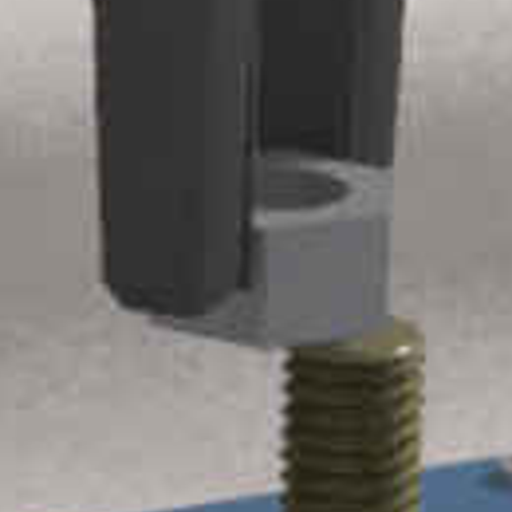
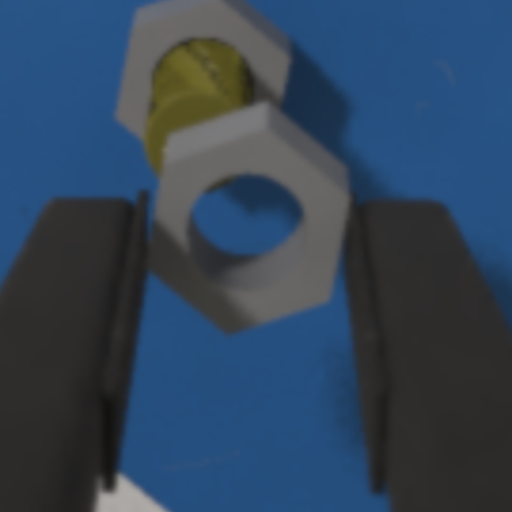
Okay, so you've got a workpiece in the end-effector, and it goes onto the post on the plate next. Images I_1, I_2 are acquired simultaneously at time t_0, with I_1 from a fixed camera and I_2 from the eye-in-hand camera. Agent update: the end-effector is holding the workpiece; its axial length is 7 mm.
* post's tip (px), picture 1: [354, 332]
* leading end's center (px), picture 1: [270, 309]
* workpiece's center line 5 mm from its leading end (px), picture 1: [273, 220]
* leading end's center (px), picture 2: [247, 199]
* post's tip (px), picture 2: [197, 143]
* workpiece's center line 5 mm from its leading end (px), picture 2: [247, 223]
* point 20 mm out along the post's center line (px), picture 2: [187, 241]
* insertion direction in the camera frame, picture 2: [-0.01, -0.10, 0.99]
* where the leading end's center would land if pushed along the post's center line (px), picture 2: [247, 190]
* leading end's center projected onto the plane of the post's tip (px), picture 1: [270, 342]

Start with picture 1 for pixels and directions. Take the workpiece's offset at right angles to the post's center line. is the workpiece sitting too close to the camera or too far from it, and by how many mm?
too close to the camera, 2.1 mm

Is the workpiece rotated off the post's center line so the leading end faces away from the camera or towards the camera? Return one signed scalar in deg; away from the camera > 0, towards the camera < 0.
0

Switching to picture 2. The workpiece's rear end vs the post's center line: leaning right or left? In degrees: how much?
0 degrees
